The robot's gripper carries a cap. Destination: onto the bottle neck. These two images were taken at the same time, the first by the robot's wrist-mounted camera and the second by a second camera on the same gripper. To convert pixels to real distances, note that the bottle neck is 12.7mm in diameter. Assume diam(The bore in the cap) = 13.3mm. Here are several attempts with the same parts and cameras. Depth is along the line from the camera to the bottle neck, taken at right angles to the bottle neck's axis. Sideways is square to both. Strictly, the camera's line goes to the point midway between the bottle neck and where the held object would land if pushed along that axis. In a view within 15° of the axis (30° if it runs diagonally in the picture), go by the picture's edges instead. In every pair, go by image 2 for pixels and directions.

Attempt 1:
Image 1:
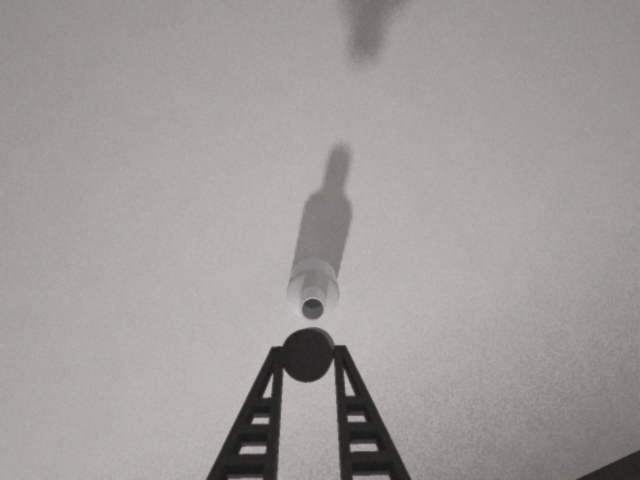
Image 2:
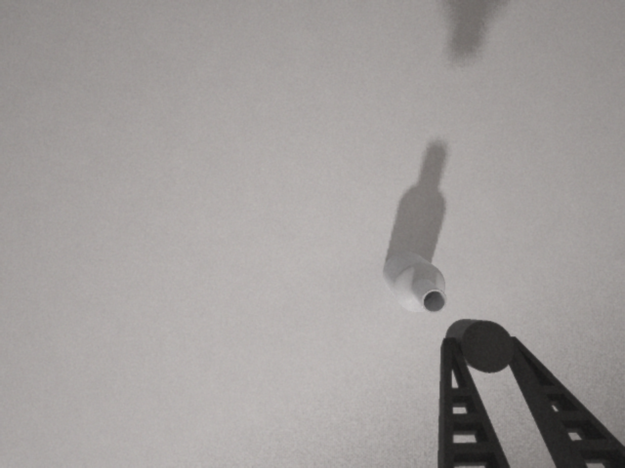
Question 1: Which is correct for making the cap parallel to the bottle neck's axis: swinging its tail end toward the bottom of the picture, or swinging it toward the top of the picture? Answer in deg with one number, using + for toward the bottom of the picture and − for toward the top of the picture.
20

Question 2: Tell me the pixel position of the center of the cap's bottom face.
(467, 341)

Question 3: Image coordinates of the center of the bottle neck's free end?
(434, 301)

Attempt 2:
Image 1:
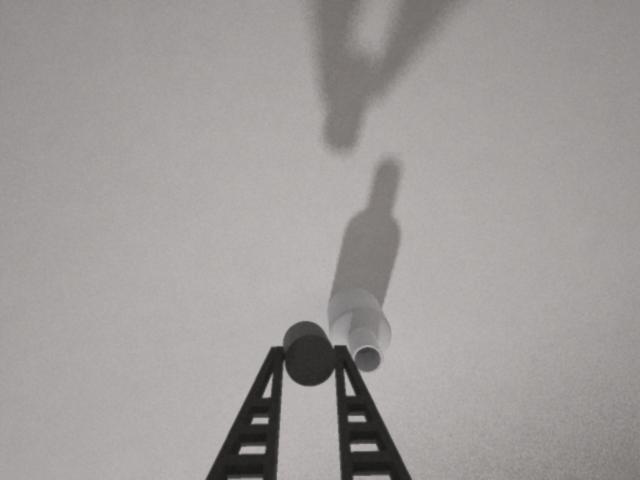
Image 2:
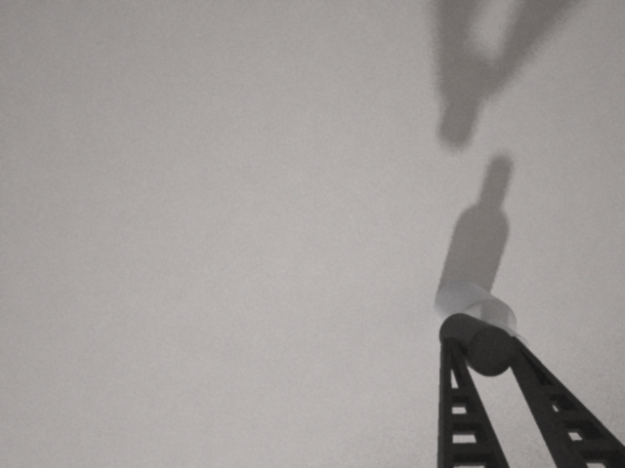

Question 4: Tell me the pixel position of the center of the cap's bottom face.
(459, 334)

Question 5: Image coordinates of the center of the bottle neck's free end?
(514, 350)

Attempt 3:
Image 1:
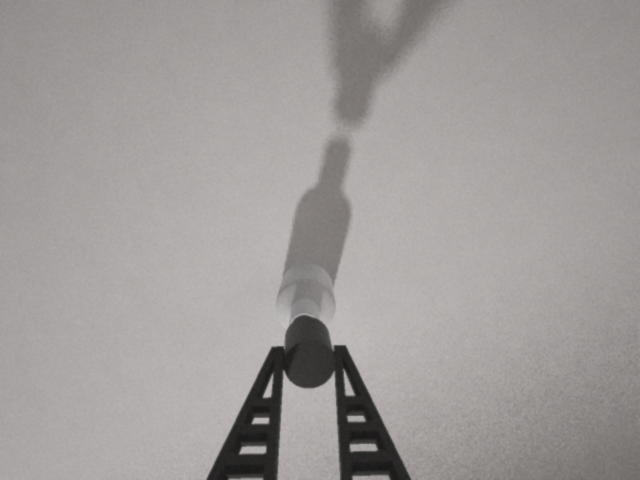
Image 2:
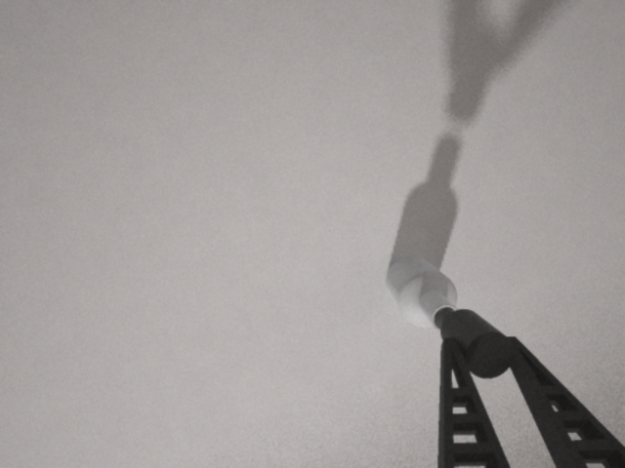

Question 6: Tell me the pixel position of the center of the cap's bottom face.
(461, 329)

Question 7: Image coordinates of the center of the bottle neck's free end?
(446, 318)

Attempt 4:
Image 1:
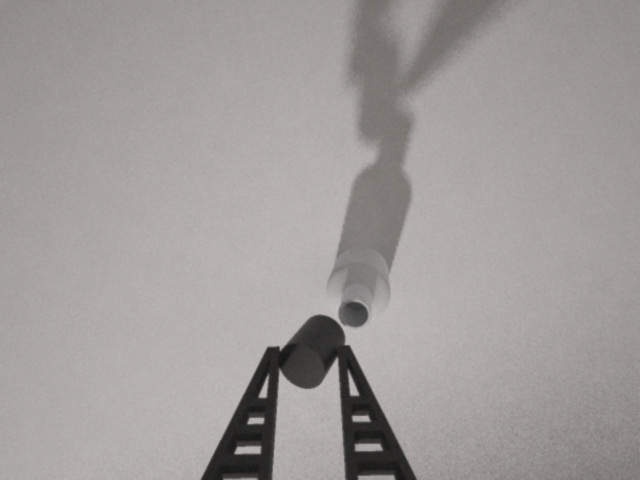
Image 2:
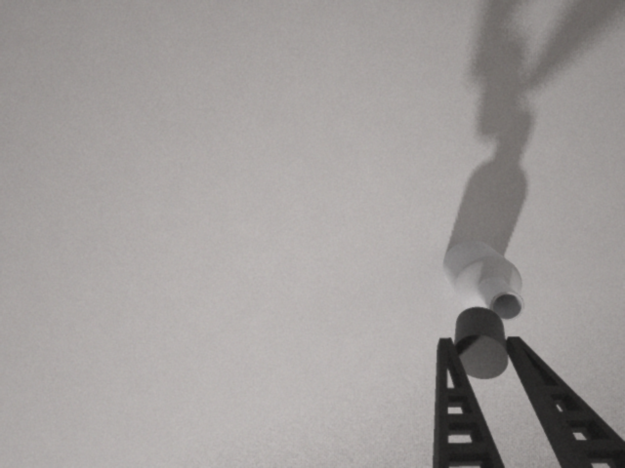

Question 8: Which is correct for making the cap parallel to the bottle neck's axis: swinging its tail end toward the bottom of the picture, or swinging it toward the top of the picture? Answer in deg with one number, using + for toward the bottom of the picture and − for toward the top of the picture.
-5

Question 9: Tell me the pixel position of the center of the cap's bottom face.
(479, 326)

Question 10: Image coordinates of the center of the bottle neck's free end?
(507, 306)

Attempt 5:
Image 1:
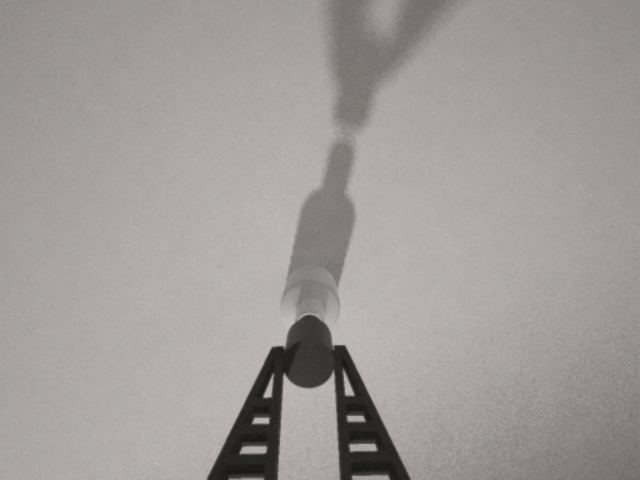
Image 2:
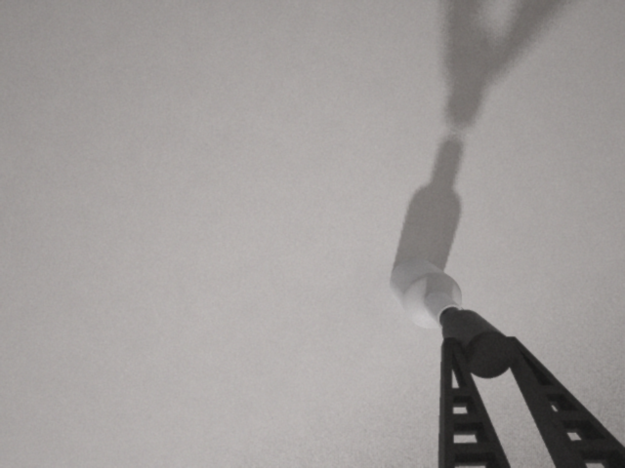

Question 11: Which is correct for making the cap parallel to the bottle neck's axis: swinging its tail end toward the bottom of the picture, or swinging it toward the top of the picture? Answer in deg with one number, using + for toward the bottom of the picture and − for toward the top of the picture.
0

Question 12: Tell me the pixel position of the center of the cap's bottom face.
(463, 329)

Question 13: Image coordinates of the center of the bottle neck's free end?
(451, 318)
